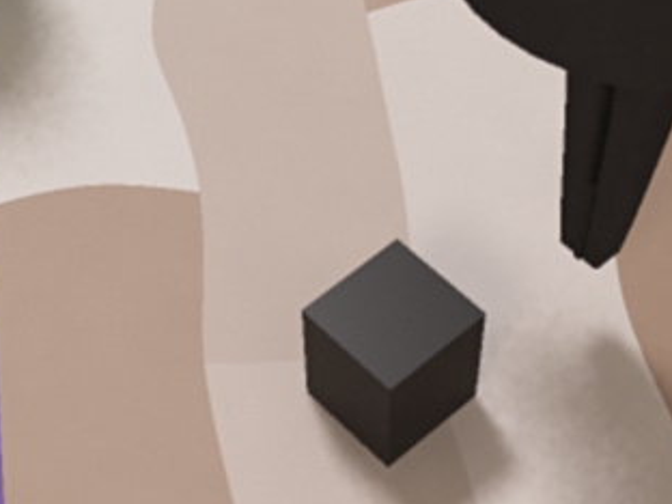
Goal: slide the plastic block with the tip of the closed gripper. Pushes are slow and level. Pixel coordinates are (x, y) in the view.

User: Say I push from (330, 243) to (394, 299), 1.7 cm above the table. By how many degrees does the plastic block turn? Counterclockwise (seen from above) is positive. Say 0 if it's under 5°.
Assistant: -20
